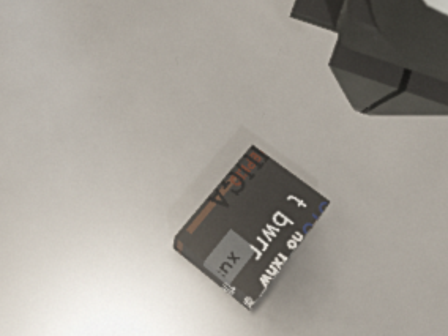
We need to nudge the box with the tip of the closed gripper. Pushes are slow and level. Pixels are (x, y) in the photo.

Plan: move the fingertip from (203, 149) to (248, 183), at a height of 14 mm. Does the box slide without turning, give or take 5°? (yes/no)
no
